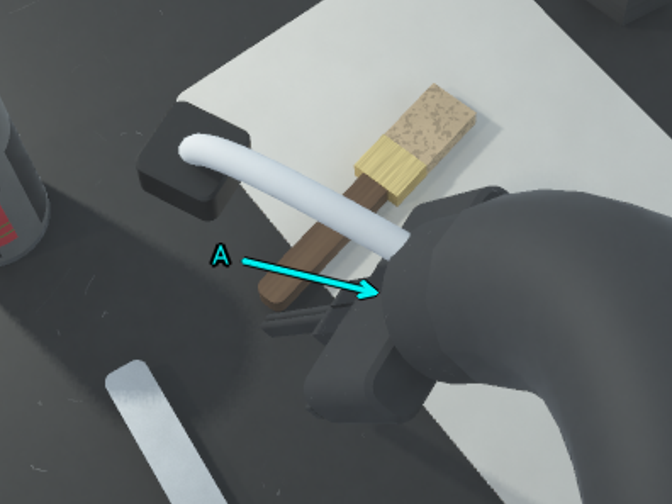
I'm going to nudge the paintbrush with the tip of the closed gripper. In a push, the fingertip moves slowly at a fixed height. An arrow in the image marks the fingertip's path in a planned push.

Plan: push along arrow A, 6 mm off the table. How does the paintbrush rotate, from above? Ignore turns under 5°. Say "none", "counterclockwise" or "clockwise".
counterclockwise
